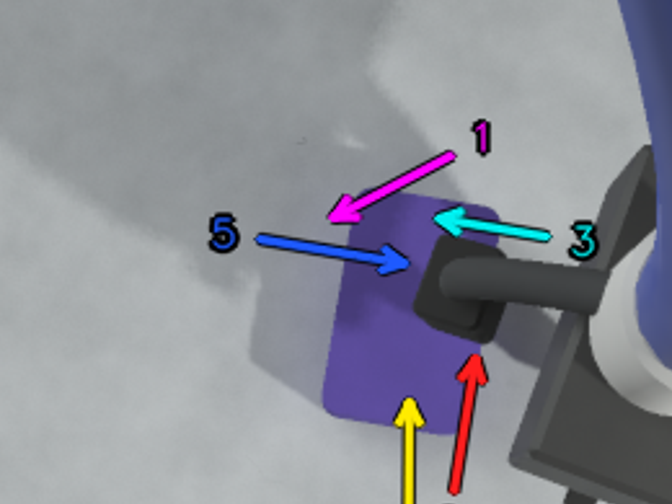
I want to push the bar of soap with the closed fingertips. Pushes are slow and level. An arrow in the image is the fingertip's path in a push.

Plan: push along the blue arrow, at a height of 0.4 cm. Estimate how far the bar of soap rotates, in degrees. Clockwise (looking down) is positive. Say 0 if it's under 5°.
28

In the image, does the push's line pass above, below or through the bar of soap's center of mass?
Above it

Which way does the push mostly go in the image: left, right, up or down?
right

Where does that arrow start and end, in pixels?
From [260, 239] to [403, 263]
